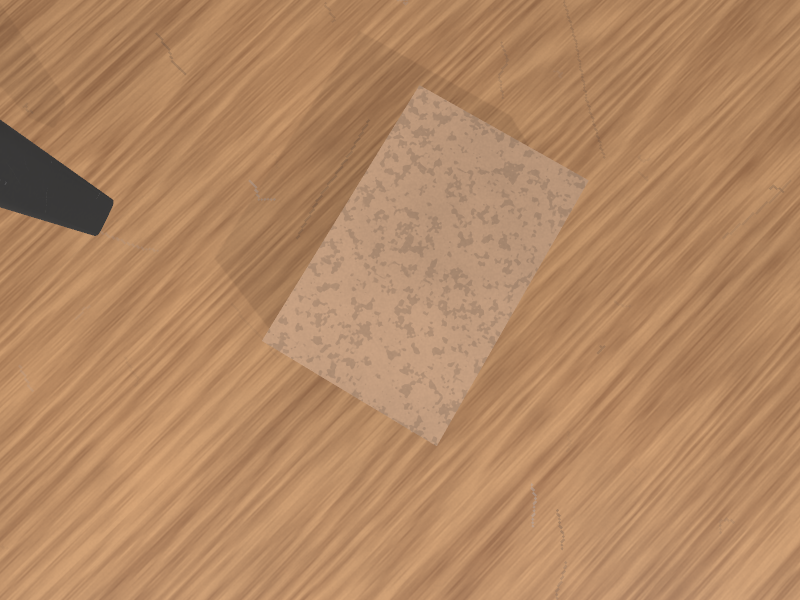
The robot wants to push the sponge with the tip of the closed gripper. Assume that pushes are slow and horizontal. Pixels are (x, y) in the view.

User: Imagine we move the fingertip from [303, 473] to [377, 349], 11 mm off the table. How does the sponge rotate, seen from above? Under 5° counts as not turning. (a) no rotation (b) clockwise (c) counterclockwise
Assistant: a
